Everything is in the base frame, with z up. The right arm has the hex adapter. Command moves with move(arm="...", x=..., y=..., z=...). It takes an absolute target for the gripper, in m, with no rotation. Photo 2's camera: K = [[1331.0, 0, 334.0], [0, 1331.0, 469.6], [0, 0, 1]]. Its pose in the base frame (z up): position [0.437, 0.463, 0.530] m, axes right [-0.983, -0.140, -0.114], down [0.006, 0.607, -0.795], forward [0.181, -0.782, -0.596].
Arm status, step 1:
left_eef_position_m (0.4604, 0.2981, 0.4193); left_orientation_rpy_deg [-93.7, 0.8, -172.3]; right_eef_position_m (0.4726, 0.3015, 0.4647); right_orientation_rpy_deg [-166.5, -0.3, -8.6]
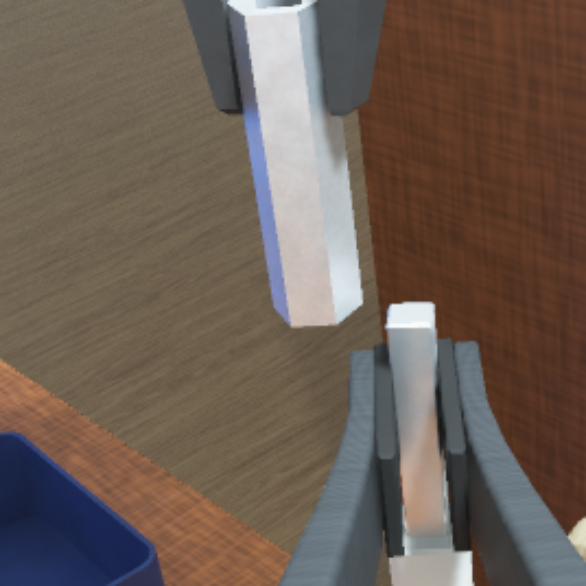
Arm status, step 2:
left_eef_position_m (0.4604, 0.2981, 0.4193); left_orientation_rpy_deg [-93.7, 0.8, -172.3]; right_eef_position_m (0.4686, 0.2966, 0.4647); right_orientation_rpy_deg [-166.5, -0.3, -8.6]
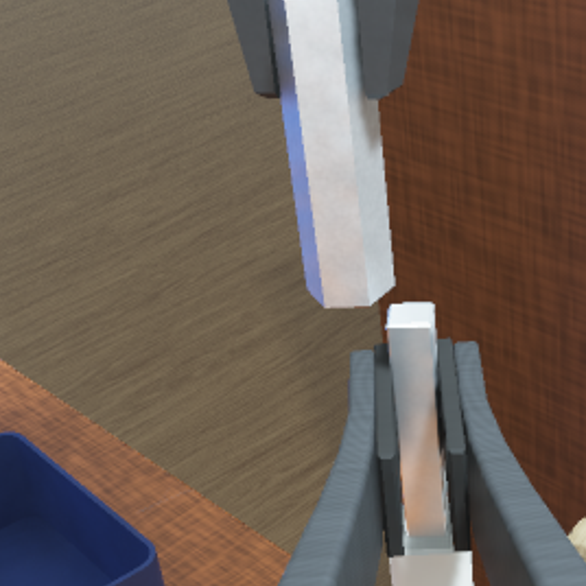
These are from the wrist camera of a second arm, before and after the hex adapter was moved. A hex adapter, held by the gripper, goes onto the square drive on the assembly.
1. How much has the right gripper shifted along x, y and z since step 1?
(-0.0040, -0.0049, 0.0000)

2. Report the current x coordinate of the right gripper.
0.4686 m

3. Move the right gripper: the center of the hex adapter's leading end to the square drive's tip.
move(arm="right", x=0.4594, y=0.3034, z=0.4645)

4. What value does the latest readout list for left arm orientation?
[-93.7, 0.8, -172.3]
